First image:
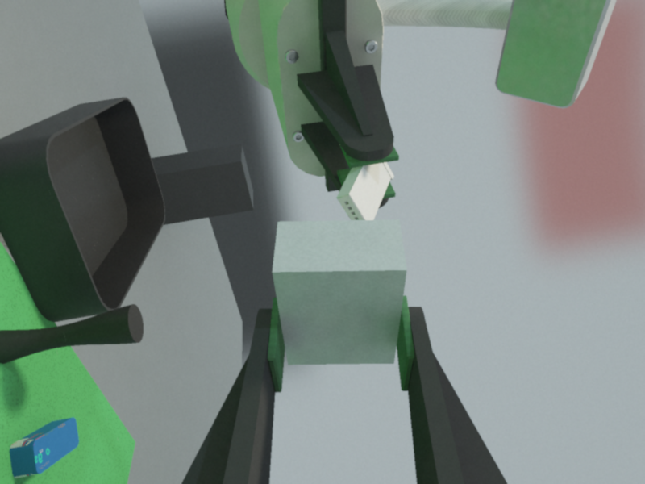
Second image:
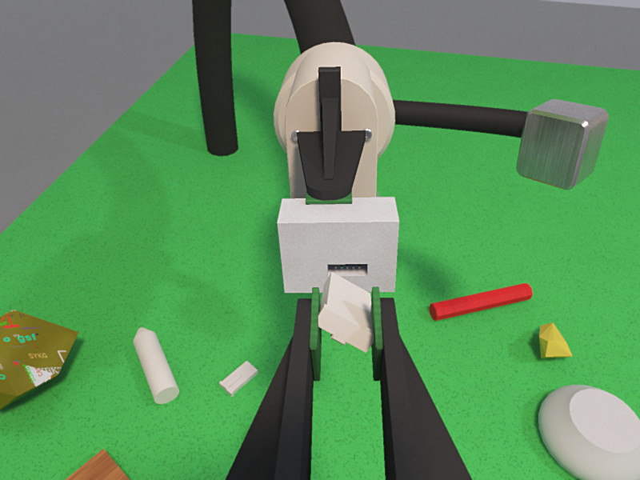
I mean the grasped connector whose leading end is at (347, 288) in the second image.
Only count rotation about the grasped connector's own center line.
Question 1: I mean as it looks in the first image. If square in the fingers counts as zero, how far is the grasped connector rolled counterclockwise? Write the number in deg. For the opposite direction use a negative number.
31.0
